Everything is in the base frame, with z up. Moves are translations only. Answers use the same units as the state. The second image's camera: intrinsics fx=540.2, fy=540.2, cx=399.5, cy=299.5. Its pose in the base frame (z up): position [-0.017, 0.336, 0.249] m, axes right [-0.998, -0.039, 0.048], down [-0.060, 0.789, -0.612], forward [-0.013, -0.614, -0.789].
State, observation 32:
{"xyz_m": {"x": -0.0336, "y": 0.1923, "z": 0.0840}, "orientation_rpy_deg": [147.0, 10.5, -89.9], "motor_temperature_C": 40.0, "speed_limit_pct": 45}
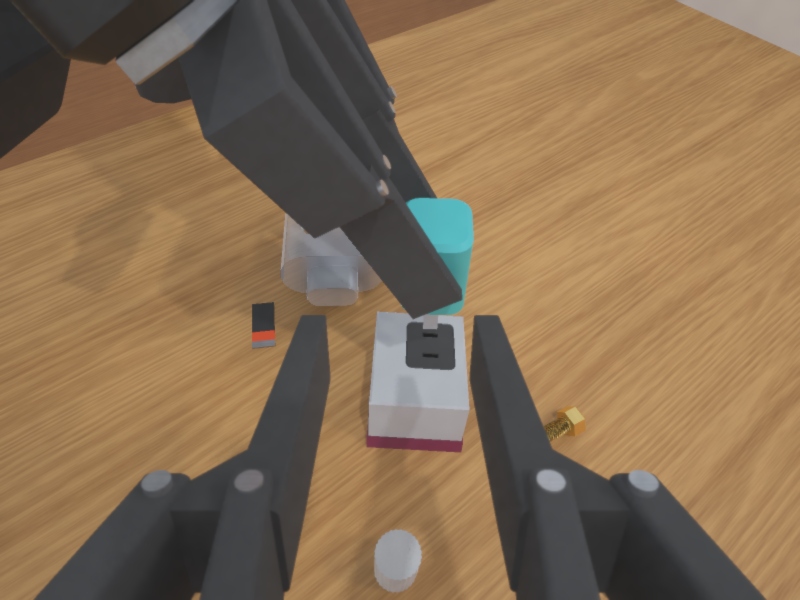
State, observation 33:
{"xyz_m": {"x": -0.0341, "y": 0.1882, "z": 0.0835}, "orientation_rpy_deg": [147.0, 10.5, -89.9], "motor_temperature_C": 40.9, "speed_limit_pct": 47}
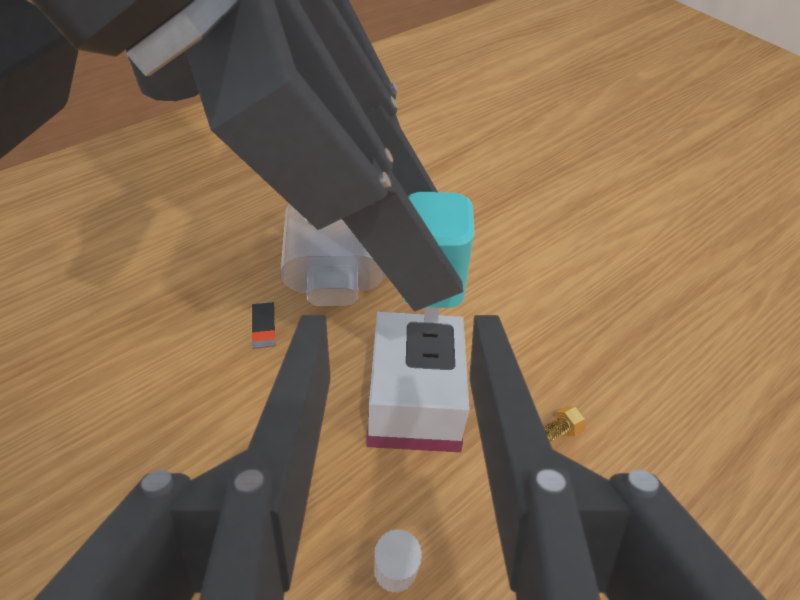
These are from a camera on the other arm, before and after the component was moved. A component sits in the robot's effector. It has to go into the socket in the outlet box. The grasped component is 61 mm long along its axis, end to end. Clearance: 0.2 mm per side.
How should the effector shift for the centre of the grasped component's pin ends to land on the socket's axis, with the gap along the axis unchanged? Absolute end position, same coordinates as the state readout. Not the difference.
{"x": -0.0357, "y": 0.1914, "z": 0.0839}
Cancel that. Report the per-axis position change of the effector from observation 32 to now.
{"x": -0.0005, "y": -0.0041, "z": -0.0005}
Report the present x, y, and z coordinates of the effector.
{"x": -0.0341, "y": 0.1882, "z": 0.0835}
